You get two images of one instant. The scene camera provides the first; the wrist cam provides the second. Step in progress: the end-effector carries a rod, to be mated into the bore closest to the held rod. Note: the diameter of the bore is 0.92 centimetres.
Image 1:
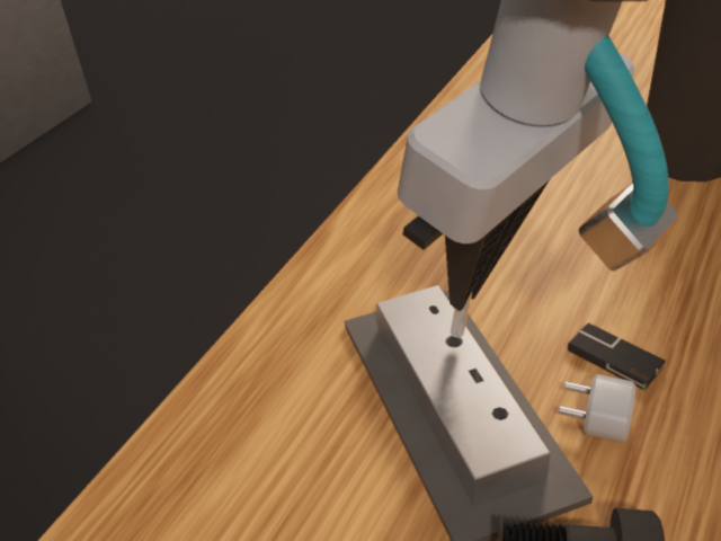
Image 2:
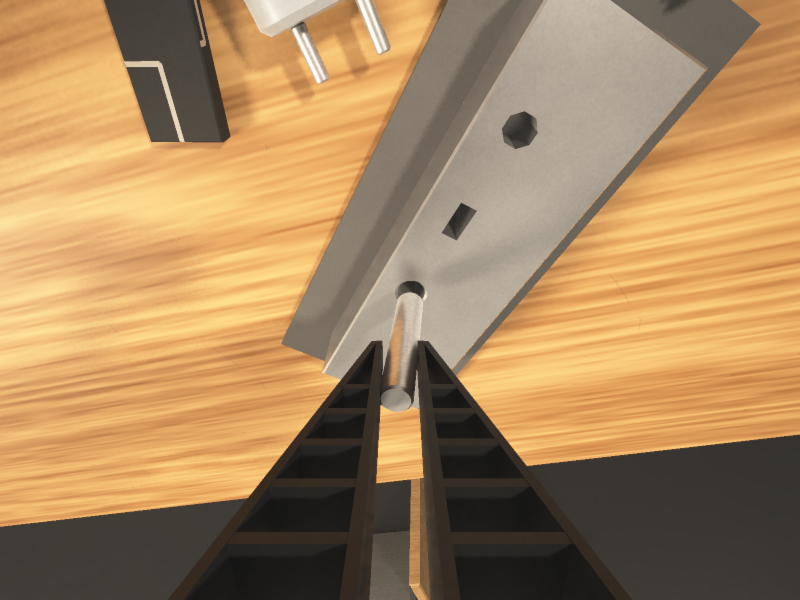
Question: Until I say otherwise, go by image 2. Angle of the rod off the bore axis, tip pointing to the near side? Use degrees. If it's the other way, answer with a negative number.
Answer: -6.0
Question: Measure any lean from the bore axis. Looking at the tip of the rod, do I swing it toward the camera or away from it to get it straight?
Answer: Toward
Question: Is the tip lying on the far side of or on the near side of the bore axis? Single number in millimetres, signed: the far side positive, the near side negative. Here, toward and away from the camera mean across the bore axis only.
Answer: -1.8
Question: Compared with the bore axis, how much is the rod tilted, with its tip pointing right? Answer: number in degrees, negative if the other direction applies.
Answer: 3.3
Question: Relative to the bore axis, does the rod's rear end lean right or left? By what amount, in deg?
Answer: Left, 3.3°
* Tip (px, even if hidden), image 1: [456, 333]
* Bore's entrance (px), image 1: [454, 341]
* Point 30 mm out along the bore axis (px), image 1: [454, 304]
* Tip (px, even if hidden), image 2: [410, 302]
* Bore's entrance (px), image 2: [411, 293]
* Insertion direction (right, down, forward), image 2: [0.04, -0.59, 0.81]
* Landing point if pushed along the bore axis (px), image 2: [410, 289]
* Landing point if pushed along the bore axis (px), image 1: [456, 342]
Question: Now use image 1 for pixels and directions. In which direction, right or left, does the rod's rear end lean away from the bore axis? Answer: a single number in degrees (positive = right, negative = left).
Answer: 6.7
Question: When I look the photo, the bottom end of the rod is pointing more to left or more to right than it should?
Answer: left
